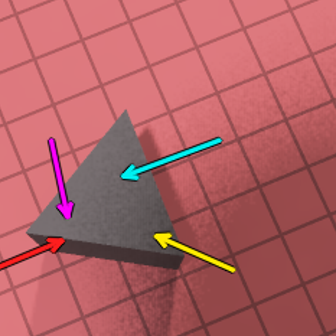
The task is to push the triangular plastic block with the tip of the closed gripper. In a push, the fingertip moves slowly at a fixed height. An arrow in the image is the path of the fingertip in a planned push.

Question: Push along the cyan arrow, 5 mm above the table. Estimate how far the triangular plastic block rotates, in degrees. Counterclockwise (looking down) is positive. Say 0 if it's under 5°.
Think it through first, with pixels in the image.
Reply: The push goes from (219, 140) to (123, 176).
In the image, it goes mostly left.
The center of mass is at (114, 211). Projected to the push's height, it's at (116, 218).
The push's line passes above the center of mass.
Pushing left, above the center of mass, turns it counterclockwise.
Answer: 39
